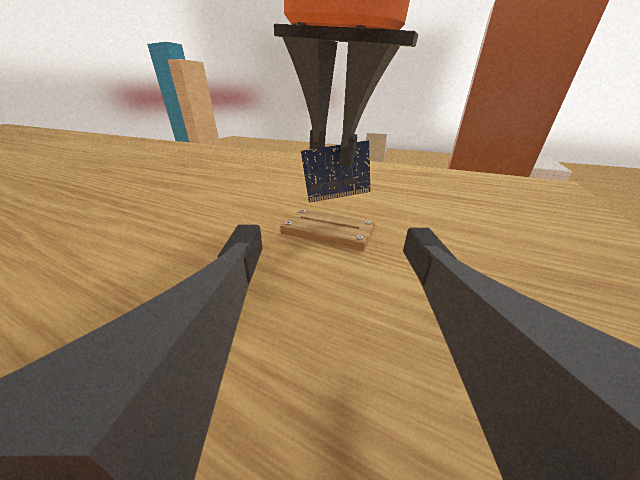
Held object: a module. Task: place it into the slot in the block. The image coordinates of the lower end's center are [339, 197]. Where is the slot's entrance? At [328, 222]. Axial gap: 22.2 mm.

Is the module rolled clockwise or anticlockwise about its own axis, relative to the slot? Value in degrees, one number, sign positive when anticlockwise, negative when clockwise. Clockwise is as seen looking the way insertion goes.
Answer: 31.6
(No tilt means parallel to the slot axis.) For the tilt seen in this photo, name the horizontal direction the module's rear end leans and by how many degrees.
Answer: Left, 7.4°
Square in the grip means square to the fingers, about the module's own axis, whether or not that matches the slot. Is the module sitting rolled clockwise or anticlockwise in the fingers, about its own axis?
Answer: Anticlockwise
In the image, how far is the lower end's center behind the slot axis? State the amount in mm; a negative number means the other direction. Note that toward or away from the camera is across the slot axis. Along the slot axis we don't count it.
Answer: 4.1
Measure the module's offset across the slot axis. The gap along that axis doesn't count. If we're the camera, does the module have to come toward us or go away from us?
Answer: toward us
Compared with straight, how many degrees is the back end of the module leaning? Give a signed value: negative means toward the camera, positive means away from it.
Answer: +2.5°
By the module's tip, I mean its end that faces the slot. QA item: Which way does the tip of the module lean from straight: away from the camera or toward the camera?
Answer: The tip leans 2.5° toward the camera.
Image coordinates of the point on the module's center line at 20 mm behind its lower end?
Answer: [337, 173]
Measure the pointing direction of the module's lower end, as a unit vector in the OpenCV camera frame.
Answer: [0.13, 0.87, 0.47]
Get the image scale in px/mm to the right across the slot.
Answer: 1.1
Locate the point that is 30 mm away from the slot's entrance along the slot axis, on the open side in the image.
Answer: [328, 189]
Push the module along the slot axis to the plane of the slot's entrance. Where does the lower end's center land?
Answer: [338, 220]
